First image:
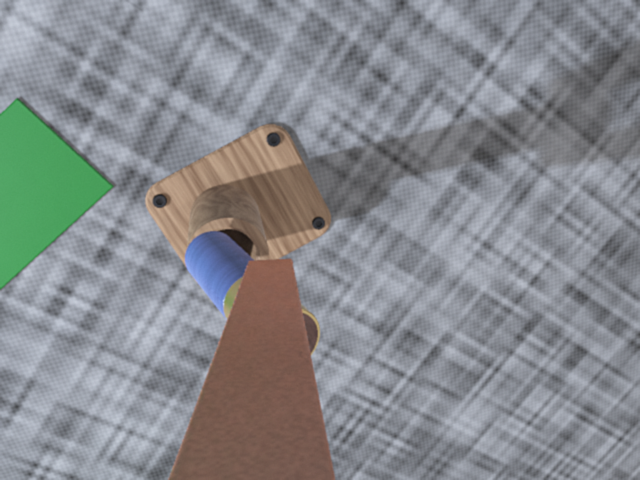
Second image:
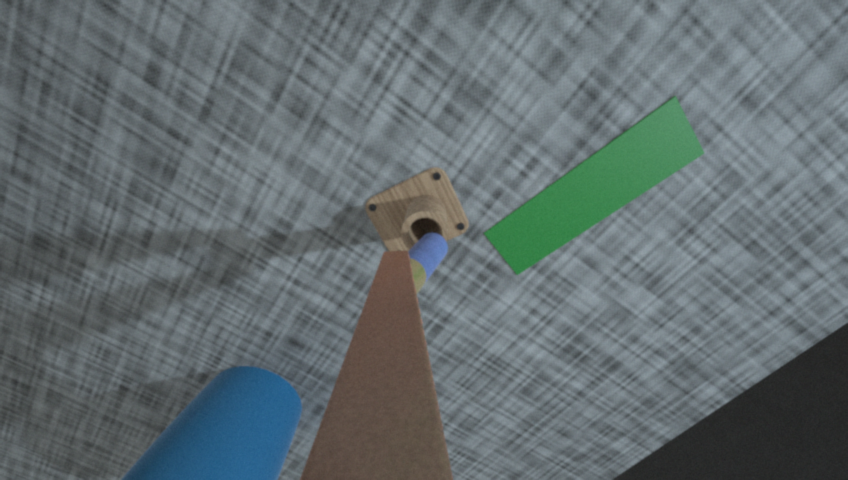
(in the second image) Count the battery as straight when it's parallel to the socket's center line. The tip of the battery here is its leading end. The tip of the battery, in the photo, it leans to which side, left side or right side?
right
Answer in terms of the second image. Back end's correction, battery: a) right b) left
a
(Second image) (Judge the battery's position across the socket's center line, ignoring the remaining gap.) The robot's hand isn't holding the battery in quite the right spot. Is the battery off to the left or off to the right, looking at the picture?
It's off to the right.
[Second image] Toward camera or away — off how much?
3.5 mm away from the camera.
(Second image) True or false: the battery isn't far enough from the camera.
False
